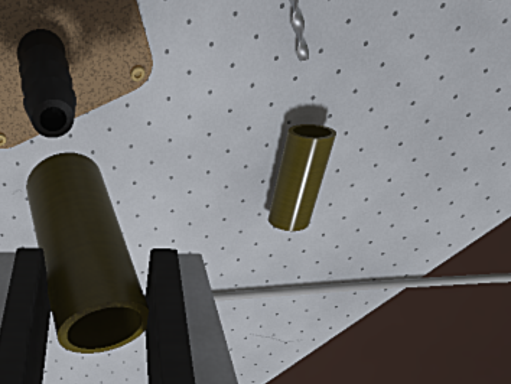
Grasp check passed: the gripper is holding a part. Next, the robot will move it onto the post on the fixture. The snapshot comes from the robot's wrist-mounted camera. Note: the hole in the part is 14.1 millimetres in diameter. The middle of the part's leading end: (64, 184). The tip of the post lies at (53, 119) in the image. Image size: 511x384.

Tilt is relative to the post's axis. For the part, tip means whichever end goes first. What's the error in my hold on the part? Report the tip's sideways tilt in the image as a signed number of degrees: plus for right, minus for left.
-4°
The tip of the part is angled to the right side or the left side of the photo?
It is angled to the left side.
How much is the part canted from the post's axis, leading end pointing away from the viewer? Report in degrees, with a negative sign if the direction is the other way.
+1
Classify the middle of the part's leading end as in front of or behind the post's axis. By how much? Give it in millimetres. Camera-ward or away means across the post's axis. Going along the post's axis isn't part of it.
1.9 mm behind
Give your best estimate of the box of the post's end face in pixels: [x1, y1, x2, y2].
[31, 99, 74, 137]
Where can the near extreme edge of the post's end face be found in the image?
(49, 99)
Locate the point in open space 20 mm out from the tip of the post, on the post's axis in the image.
(63, 174)
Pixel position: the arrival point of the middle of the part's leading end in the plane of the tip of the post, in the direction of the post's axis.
(53, 126)
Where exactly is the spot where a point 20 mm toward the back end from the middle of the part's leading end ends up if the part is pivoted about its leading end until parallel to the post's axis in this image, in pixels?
(76, 252)
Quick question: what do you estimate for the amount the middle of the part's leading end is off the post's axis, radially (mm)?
1.9
